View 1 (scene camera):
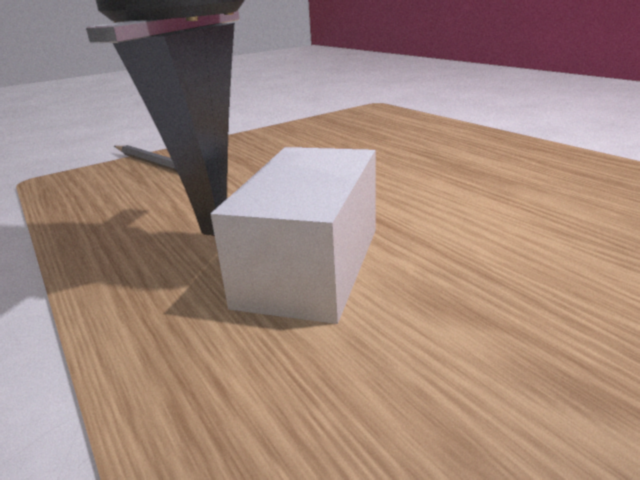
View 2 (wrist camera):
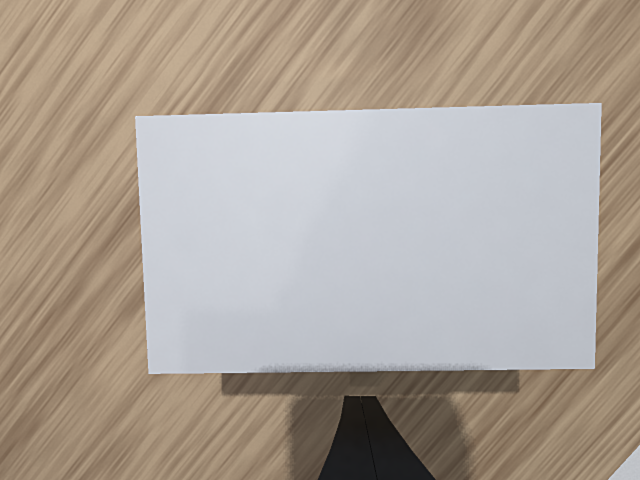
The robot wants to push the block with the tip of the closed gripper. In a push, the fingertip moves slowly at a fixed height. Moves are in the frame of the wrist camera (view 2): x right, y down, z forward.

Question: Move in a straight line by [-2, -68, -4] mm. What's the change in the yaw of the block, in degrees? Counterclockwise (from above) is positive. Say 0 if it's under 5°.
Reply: 0

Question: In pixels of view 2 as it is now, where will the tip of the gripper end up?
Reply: [353, 195]

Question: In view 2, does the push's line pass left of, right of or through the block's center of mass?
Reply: Through it
